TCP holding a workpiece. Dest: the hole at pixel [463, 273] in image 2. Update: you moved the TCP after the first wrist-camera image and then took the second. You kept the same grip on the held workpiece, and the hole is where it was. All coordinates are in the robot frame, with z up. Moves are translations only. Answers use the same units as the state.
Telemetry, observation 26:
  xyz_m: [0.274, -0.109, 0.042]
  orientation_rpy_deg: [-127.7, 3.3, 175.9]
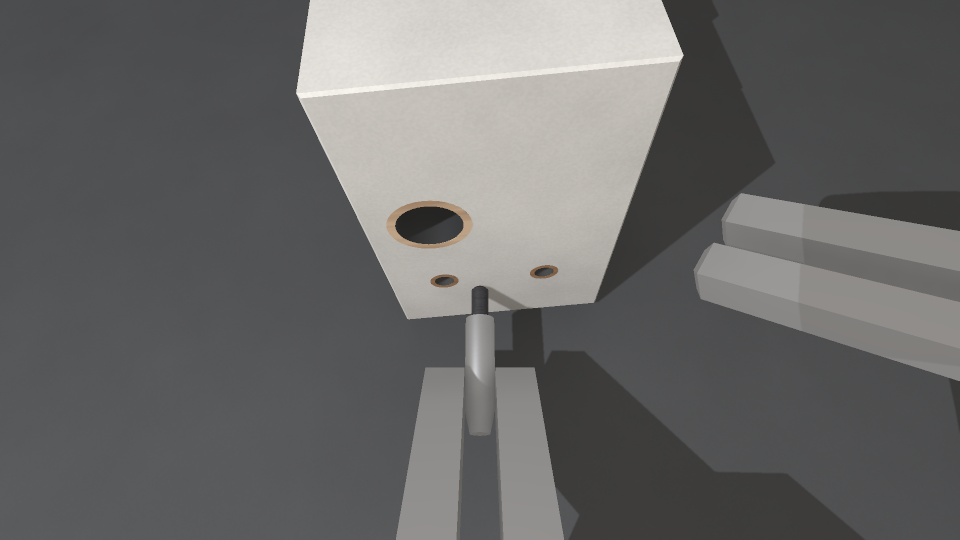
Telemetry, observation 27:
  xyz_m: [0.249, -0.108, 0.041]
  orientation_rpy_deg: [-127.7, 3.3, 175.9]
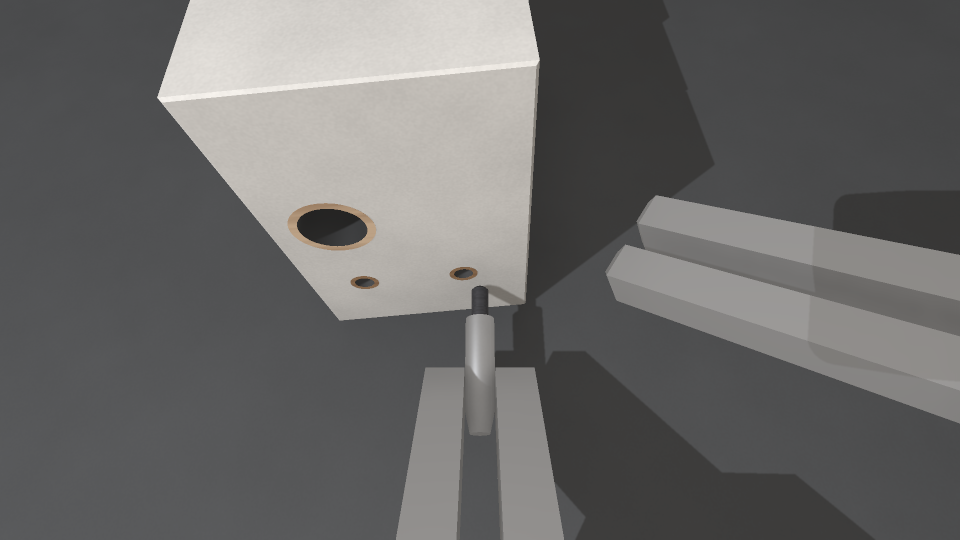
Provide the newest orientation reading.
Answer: [-127.7, 3.3, 175.9]

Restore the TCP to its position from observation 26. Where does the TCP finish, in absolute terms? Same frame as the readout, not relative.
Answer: [0.274, -0.109, 0.042]
